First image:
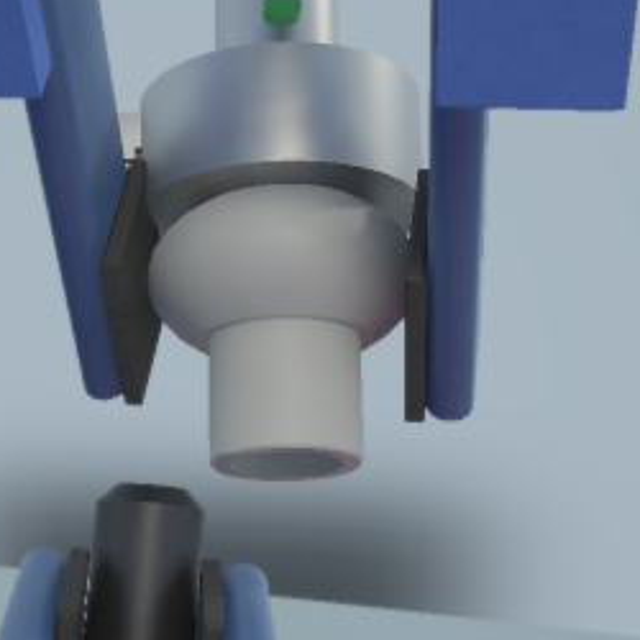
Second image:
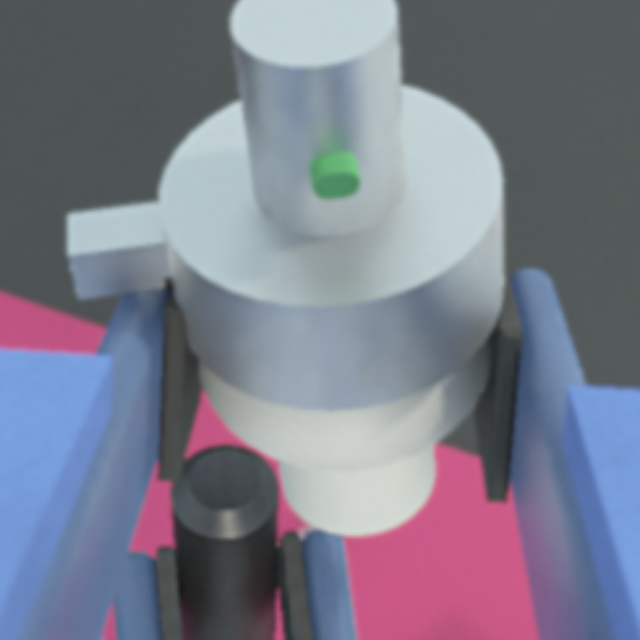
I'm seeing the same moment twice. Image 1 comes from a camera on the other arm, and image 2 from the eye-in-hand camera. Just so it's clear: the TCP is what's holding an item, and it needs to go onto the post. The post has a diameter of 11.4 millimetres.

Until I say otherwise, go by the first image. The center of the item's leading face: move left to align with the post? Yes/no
Yes

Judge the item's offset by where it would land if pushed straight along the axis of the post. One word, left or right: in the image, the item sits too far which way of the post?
right

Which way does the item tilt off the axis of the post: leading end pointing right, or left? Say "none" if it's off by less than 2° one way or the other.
Right

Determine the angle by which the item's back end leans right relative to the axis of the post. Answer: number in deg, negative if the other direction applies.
-5

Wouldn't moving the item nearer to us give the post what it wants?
No

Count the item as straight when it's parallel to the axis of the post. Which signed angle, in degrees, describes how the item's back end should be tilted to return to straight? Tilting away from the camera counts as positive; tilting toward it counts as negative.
-8°
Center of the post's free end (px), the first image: (152,487)
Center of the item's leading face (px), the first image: (286,465)
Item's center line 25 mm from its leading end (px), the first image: (281,233)
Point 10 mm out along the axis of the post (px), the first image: (160,391)
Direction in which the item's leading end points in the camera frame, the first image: [0.00, 0.97, -0.26]
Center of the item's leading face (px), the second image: (358,474)
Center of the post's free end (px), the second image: (224,480)
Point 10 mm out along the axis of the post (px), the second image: (223,425)
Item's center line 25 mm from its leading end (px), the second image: (341,301)
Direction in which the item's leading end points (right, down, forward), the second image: [0.07, 0.76, 0.64]
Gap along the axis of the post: 3.2 mm
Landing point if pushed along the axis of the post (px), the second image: (356,491)
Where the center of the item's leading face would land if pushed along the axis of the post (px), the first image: (284,496)

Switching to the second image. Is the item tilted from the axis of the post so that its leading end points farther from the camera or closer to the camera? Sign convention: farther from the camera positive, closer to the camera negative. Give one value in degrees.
-7

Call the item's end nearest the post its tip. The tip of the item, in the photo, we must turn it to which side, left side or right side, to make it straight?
left

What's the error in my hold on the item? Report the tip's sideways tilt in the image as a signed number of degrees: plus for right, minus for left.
6°
